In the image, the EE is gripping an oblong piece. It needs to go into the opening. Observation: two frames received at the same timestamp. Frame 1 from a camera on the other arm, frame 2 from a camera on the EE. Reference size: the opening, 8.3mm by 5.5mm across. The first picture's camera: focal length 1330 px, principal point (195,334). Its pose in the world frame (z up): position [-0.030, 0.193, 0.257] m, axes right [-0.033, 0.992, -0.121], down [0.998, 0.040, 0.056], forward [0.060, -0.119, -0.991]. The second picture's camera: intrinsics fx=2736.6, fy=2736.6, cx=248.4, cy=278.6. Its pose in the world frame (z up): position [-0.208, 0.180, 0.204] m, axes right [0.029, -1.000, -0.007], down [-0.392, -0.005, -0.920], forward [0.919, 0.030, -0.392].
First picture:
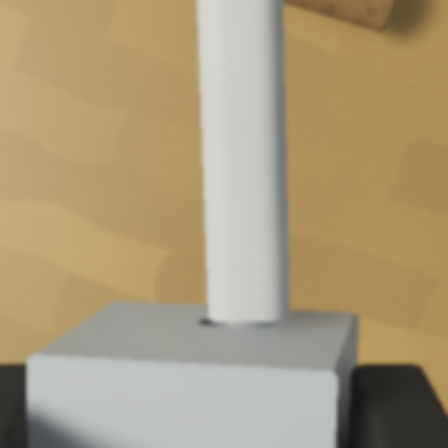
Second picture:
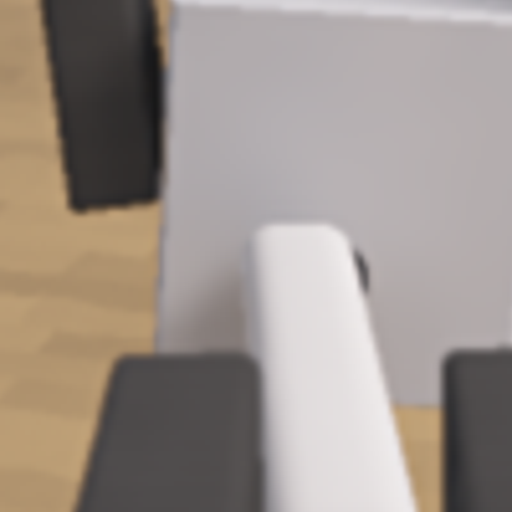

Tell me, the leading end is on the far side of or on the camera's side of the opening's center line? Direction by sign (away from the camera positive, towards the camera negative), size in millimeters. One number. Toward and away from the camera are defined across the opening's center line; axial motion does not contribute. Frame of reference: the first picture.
-1.7
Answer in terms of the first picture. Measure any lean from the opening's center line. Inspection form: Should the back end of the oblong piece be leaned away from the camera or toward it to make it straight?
The back end should be leaned 2° away from the camera.
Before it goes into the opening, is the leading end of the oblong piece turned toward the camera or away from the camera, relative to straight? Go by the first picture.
away
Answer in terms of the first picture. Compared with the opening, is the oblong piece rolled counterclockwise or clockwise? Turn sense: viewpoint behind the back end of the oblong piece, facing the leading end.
Counterclockwise
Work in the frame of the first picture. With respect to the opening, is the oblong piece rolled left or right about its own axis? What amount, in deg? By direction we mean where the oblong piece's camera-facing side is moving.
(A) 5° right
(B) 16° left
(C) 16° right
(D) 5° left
A
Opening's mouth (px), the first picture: (238,323)
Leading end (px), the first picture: (249,315)
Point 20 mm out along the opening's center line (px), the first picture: (242,119)
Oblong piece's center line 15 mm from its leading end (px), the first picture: (245,162)
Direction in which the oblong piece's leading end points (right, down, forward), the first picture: [0.04, 0.98, 0.22]
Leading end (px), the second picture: (295,259)
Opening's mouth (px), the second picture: (313,277)
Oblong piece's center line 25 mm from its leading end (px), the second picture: (310,348)
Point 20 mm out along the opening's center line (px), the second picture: (310,356)
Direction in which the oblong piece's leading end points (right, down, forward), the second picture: [-0.02, -0.23, 0.97]
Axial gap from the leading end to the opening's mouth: 1.1 mm
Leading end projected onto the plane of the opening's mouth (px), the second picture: (296,256)
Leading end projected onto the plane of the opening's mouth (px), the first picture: (249,326)
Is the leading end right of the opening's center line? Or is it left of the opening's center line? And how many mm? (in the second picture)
1.3 mm left
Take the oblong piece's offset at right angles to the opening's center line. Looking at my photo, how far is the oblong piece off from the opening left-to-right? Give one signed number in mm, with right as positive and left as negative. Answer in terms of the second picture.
-1.3 mm
